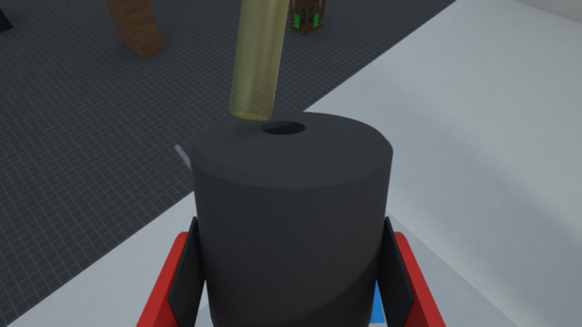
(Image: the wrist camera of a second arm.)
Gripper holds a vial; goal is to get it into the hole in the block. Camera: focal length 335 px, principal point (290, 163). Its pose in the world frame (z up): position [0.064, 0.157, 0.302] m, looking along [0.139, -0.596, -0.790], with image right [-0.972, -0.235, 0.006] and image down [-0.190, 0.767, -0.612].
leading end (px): (250, 116)
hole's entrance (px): (283, 127)
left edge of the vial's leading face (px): (231, 113)
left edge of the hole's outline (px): (260, 127)
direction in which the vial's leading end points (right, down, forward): [-0.17, 0.95, 0.28]
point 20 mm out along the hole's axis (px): (282, 45)
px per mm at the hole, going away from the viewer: 1.2
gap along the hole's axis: 3.5 mm
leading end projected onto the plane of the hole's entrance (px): (250, 129)

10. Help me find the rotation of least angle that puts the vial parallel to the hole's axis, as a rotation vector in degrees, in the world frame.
[-9, 7, 5]

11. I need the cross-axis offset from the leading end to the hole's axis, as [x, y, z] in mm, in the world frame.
[-7.4, -3.7, -0.9]

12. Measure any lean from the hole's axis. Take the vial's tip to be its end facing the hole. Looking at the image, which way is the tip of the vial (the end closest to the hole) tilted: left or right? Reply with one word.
left

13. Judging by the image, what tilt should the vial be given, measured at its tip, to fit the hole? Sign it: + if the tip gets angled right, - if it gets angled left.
10.1°

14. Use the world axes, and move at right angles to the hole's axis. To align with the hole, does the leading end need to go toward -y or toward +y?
-y

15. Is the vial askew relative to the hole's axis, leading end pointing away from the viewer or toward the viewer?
toward

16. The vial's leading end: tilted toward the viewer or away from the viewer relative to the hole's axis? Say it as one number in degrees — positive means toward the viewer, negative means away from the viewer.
6.5

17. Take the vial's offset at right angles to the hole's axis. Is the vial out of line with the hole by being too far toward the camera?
Yes

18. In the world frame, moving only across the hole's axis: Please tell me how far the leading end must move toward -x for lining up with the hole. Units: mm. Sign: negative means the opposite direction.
7.4
